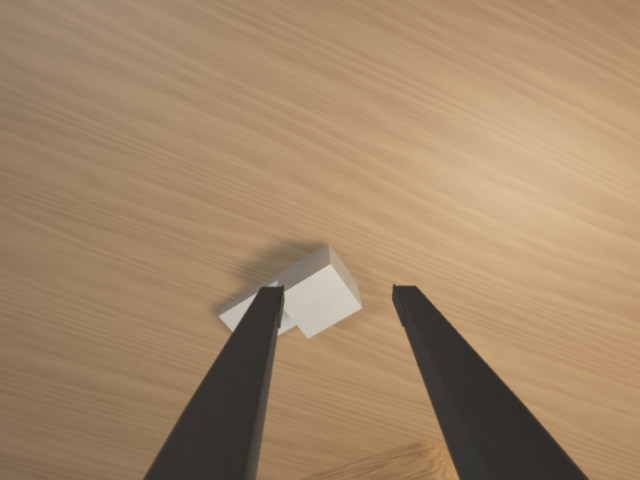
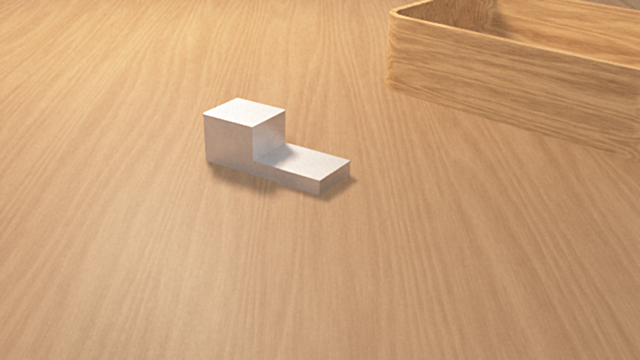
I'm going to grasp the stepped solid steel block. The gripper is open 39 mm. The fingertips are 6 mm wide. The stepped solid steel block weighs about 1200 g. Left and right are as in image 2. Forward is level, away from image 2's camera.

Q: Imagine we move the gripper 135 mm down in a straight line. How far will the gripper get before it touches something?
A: All the way
